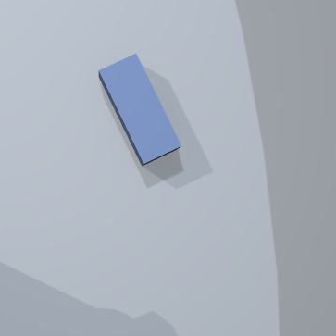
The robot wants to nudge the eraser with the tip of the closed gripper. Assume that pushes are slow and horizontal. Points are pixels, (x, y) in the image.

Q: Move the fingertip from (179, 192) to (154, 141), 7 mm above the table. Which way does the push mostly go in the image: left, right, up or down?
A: up

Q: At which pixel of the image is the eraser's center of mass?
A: (139, 110)

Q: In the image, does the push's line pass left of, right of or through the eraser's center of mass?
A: Through it

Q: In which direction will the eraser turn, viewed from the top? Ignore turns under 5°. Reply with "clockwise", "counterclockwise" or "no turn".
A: no turn
